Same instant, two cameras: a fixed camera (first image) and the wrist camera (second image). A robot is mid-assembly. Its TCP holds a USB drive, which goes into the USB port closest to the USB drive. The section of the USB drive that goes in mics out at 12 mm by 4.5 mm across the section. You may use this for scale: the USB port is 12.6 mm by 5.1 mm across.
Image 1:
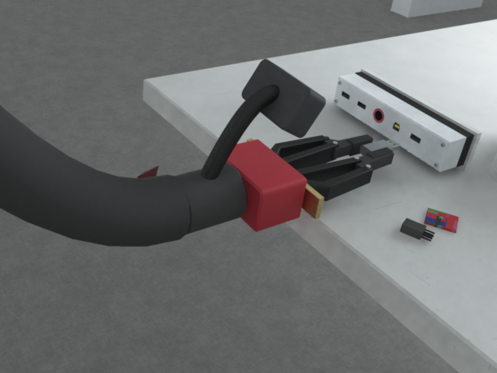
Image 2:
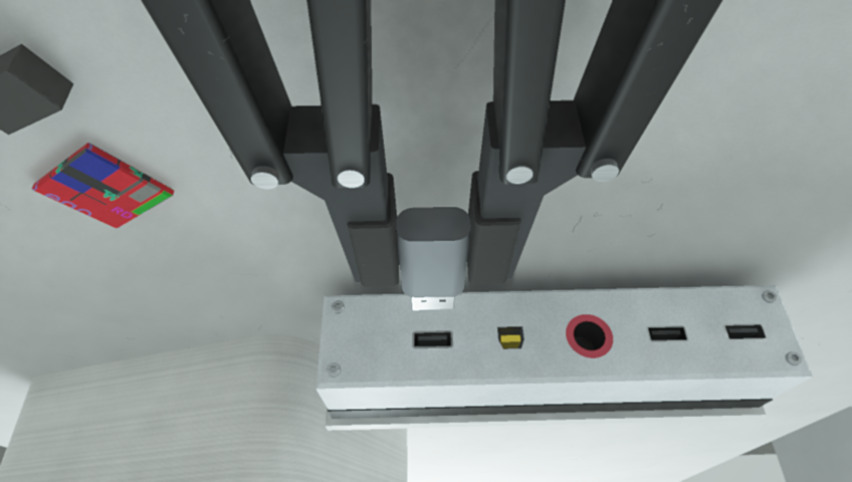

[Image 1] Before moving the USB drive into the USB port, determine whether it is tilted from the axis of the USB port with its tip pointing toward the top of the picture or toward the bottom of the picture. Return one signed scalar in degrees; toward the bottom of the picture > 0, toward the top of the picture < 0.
0
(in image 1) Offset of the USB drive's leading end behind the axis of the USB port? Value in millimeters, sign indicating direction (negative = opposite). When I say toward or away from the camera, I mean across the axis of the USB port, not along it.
0
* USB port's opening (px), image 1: (415, 138)
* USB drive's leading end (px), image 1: (395, 144)
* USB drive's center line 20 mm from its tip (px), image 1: (381, 148)
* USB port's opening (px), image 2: (432, 339)
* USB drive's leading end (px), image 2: (432, 302)
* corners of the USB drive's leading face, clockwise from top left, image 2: (412, 296), (453, 295), (453, 309), (412, 310)
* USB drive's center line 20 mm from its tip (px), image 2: (433, 268)
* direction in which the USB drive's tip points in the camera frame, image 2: [0.01, 0.52, 0.85]
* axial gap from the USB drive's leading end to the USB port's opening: 28 mm
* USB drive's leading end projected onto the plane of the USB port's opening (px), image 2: (432, 339)
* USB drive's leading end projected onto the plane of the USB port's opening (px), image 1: (415, 138)
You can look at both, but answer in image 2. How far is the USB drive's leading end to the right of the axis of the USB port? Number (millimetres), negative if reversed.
0
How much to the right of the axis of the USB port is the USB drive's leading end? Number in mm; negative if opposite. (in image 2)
0
